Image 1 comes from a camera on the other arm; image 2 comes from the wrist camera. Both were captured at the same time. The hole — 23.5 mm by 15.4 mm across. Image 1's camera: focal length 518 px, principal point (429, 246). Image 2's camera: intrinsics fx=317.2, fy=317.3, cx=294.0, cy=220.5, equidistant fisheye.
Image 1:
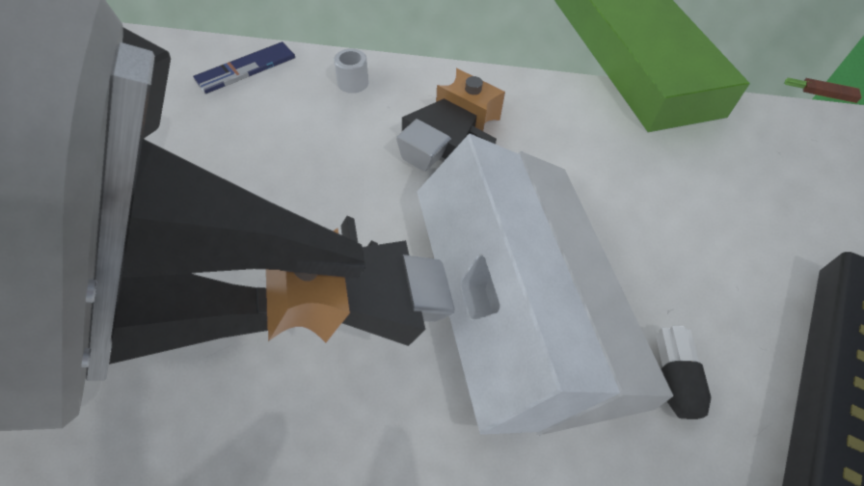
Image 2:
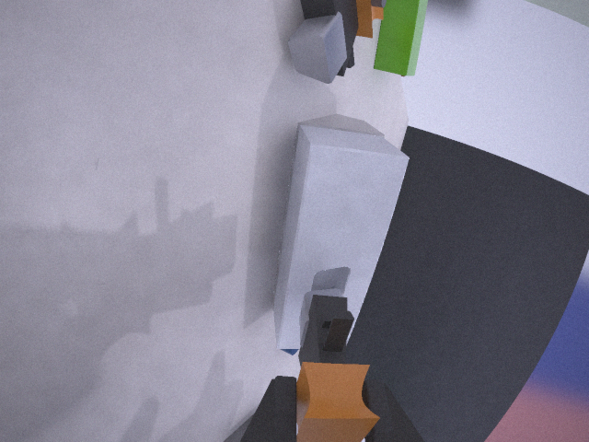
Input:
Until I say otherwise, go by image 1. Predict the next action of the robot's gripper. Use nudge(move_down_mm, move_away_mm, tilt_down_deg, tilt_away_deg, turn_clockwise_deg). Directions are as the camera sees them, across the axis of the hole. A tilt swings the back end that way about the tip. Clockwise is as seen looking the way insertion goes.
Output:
nudge(-3.6, -5.8, -3, -5, 0)
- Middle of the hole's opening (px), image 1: (477, 290)
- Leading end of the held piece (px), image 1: (439, 294)
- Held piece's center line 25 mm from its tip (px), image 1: (376, 288)
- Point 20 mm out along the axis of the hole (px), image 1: (434, 283)
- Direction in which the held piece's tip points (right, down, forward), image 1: [0.86, 0.12, 0.50]
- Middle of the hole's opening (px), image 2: (328, 287)
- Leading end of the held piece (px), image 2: (318, 306)
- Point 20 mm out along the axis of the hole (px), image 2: (338, 319)
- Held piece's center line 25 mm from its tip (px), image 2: (322, 354)
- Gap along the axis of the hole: 12.7 mm
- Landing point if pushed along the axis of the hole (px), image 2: (314, 286)
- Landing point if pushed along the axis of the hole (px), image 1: (465, 298)
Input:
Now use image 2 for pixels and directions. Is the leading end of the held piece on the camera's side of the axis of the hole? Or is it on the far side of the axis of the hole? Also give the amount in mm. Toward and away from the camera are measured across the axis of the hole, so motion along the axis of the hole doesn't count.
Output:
3.0 mm to the camera's side
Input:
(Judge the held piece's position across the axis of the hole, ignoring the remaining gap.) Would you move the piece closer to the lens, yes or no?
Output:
No
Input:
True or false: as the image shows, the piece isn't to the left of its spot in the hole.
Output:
False
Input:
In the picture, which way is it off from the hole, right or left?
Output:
left
